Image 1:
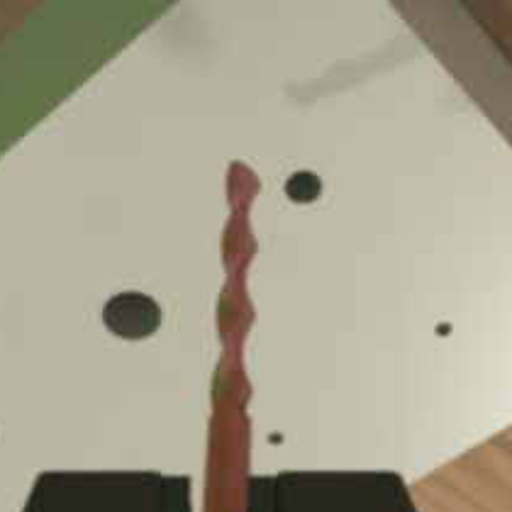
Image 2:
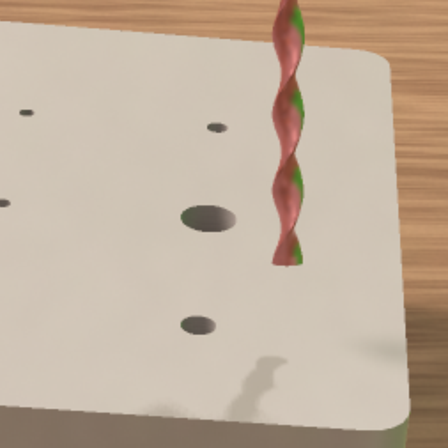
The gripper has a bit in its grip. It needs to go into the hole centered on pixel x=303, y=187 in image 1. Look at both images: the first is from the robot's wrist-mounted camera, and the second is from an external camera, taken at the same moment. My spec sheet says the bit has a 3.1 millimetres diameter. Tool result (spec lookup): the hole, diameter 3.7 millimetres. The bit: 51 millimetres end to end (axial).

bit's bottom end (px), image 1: (244, 171)
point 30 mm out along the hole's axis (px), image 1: (325, 393)
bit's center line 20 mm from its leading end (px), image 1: (234, 337)
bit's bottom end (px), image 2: (287, 263)
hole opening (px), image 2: (198, 325)
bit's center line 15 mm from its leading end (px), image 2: (288, 119)
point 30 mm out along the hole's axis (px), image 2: (213, 52)
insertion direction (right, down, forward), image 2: [-0.09, 0.83, 0.55]
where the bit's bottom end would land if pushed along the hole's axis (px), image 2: (281, 330)
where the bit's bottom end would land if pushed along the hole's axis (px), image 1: (242, 128)
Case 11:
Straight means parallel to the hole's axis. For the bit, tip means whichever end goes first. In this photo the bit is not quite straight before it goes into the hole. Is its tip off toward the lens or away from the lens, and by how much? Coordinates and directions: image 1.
Toward the lens, 8°
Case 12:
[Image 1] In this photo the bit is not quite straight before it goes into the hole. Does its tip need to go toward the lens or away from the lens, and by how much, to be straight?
Away from the lens, 8°
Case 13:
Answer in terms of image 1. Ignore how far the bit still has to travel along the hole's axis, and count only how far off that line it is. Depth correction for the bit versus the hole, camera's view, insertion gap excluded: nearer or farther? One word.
farther
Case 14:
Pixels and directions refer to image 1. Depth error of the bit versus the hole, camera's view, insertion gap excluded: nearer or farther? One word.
nearer
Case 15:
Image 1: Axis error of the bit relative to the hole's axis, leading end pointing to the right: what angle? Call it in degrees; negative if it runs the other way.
3
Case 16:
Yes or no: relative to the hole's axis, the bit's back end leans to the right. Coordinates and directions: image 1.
no
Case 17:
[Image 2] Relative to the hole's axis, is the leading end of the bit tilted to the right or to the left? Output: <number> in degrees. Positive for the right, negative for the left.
4
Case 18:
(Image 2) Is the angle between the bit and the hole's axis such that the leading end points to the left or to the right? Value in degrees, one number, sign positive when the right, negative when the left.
4
